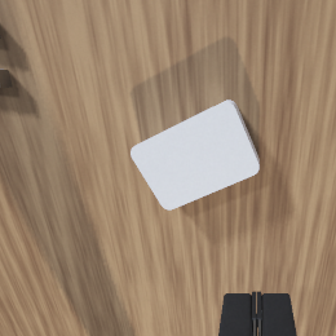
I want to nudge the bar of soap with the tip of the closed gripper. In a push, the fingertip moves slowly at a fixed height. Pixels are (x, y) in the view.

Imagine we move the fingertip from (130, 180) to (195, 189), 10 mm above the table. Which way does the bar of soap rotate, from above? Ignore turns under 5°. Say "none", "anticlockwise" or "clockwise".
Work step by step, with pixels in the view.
In the view, it goes mostly right.
The center of mass is at (198, 157).
The push's line passes below the center of mass.
Pushing right, below the center of mass, turns it counterclockwise.
Answer: anticlockwise
